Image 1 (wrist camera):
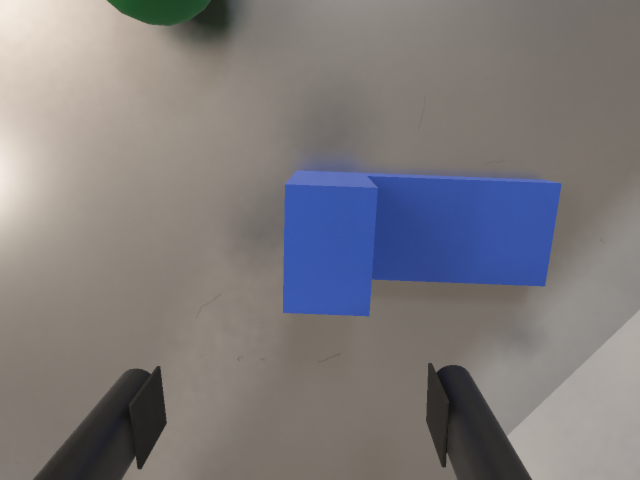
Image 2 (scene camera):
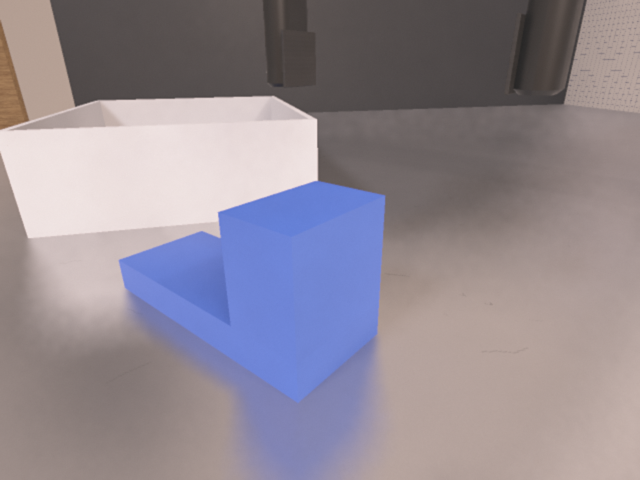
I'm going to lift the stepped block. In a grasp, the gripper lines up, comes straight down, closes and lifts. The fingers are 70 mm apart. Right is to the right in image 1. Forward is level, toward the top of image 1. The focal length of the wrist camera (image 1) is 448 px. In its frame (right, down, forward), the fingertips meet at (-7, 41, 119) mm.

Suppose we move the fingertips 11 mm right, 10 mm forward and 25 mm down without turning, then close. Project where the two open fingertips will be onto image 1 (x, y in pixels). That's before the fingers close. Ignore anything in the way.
(225, 321) and (447, 318)

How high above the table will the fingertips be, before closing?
56 mm

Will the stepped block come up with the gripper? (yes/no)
no

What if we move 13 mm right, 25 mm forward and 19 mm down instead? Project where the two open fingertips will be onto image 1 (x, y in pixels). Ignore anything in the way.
(223, 283) and (461, 280)

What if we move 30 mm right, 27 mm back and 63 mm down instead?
(294, 367) and (462, 365)

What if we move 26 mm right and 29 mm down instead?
(274, 345) and (488, 342)

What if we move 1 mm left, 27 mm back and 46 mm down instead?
(209, 388) and (393, 386)

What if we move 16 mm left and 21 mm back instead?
(112, 461) and (364, 460)
